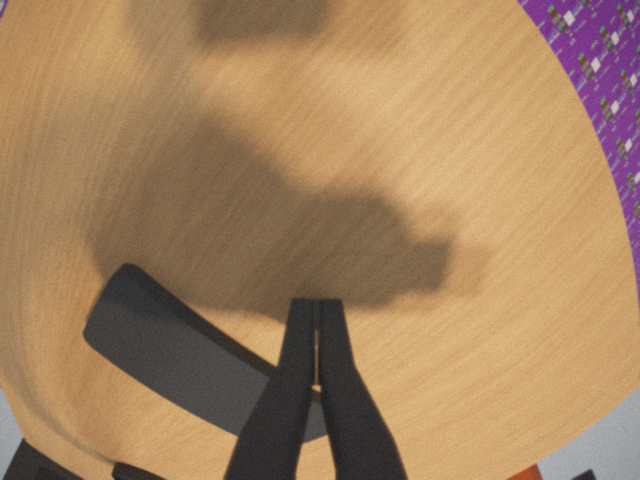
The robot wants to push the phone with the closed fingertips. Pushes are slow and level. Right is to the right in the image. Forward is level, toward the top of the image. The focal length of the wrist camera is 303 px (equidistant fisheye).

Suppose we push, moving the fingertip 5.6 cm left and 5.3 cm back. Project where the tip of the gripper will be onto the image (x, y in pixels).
(205, 391)

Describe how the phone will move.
It slides along with almost no turn.
